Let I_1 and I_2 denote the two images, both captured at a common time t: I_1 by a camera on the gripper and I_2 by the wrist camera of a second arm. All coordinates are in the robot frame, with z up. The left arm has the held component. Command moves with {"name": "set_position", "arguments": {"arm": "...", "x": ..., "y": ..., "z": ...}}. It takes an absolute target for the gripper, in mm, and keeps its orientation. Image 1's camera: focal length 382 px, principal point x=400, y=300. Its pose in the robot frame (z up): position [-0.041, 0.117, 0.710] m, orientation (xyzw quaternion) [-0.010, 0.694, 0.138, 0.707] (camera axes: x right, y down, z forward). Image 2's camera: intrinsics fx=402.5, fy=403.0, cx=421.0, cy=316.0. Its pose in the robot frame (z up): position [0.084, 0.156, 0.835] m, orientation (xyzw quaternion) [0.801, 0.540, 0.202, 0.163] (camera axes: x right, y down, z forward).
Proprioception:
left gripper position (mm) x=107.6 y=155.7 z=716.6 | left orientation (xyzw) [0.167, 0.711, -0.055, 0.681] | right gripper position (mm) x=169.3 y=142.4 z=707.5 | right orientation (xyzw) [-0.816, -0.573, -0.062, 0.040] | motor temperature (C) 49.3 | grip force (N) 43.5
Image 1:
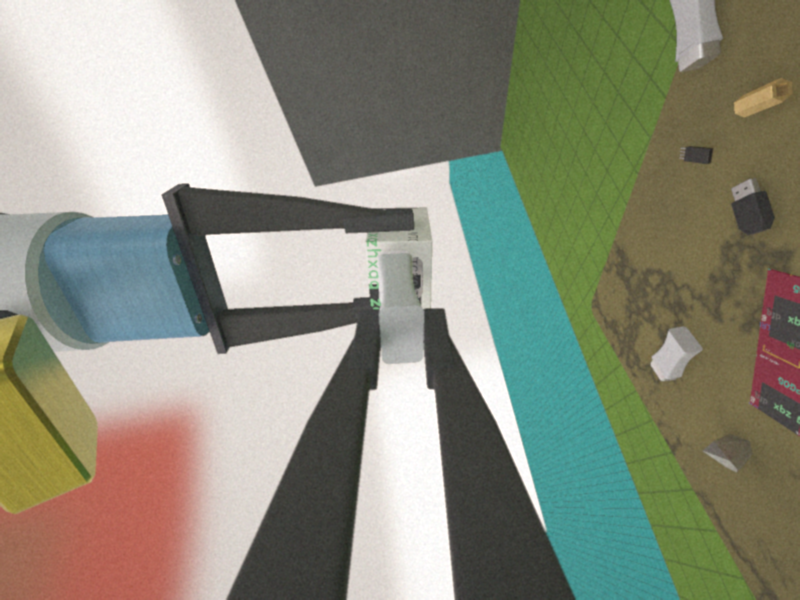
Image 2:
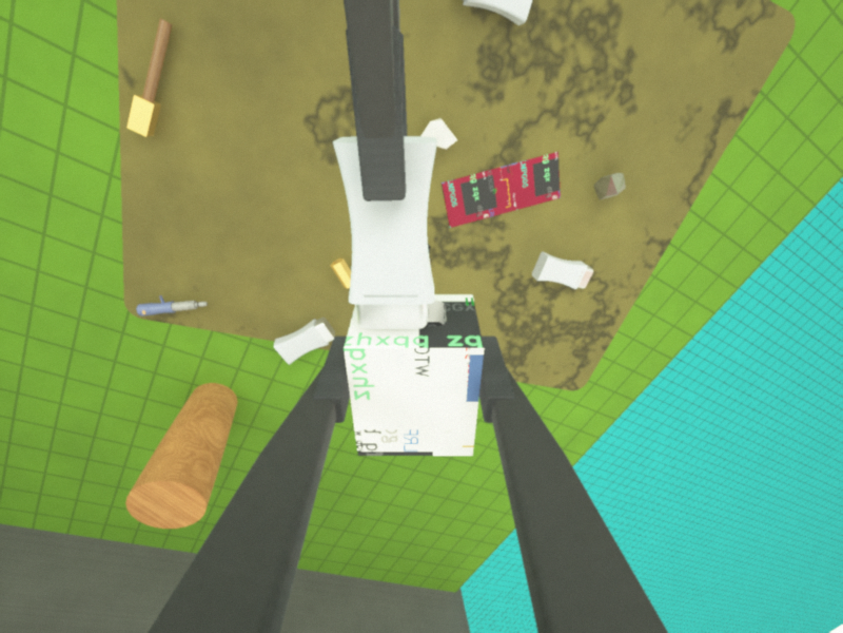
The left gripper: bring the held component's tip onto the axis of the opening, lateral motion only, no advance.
{"name": "set_position", "arguments": {"arm": "left", "x": 109.5, "y": 162.1, "z": 711.7}}
